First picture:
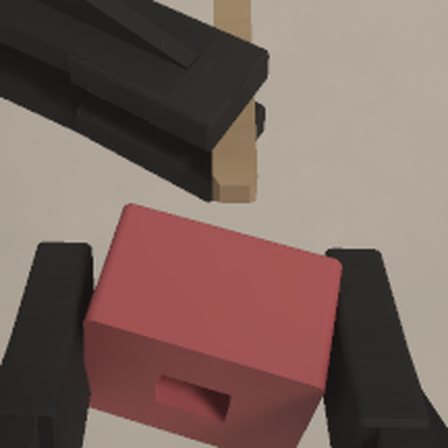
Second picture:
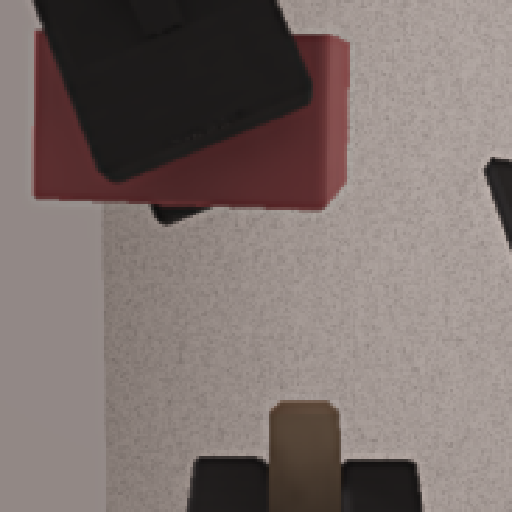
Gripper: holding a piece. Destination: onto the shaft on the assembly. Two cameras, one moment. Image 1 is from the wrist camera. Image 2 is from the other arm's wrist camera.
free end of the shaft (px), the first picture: (235, 194)
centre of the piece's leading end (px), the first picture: (220, 281)
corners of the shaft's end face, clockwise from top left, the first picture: (220, 185), (250, 186), (249, 203), (220, 202)
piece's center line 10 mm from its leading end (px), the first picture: (200, 364)
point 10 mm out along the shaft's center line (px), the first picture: (236, 260)
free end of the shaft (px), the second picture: (304, 400)
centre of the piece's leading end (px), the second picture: (202, 191)
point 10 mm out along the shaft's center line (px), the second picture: (303, 284)
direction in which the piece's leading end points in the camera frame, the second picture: [-0.02, 1.00, 0.04]
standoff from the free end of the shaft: 18 mm
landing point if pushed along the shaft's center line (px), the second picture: (199, 400)
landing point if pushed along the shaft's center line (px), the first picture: (219, 154)
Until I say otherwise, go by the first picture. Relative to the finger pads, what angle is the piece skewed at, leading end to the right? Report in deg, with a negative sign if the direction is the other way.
+13
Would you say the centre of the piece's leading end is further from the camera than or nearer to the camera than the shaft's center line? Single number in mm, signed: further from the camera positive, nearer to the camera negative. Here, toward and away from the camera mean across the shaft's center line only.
-9
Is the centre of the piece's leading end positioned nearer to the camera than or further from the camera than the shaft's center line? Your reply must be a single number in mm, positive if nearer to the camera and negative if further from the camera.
+9
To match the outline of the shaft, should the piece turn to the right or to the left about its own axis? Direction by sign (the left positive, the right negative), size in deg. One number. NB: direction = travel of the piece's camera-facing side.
+6
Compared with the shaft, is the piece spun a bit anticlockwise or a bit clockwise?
clockwise
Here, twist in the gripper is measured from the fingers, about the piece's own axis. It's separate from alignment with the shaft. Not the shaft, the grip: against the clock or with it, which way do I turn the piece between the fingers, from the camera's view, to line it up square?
against
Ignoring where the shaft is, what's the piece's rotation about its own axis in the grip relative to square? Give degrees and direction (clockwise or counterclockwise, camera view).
5° clockwise
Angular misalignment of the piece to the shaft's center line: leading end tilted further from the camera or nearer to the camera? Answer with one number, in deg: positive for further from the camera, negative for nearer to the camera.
-1
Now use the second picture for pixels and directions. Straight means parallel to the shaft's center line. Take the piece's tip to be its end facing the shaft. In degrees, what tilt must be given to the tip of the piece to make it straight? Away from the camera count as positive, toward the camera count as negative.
-13°
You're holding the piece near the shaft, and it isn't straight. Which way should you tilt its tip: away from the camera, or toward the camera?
toward
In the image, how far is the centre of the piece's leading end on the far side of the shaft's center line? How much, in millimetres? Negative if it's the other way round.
-2
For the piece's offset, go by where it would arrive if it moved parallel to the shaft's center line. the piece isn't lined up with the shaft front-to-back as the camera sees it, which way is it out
forward, toward the camera
